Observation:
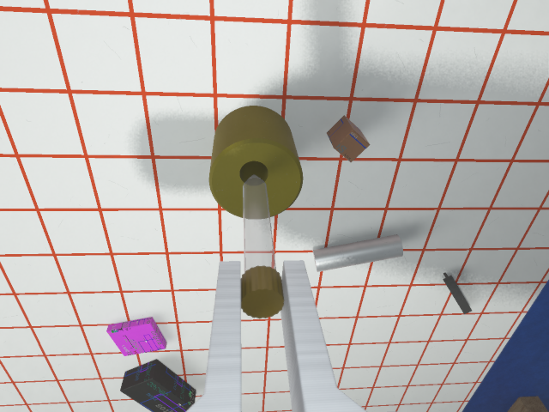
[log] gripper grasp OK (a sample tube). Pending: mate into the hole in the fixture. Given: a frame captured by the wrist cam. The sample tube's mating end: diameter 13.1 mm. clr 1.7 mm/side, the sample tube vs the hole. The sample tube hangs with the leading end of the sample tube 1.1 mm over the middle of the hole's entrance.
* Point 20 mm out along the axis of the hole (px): [255, 192]
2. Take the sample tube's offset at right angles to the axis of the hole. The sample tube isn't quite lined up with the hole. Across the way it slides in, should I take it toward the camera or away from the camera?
toward
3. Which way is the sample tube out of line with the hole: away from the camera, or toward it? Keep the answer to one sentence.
It is out of line away from the camera.
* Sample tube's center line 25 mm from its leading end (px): [255, 201]
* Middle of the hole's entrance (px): [253, 173]
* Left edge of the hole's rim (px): [239, 174]
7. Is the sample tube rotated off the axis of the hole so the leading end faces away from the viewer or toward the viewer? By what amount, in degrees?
0°
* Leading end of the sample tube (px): [254, 177]
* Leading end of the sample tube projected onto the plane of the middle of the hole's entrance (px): [253, 176]
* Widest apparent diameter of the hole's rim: 29 px
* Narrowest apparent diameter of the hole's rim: 25 px
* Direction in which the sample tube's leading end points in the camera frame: [-0.08, -0.57, 0.82]
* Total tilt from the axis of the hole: 0°
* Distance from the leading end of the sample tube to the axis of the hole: 1.6 mm
